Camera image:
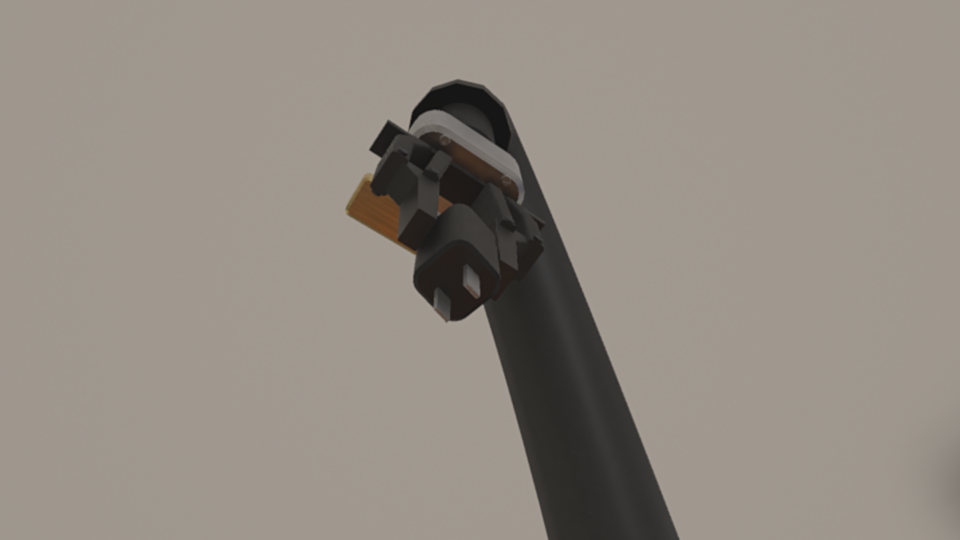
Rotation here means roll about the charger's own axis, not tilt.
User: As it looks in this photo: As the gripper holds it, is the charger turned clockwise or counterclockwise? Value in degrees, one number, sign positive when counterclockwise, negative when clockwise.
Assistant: -15
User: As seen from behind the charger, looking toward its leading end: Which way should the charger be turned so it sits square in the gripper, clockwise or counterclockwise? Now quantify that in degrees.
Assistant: clockwise, 15°
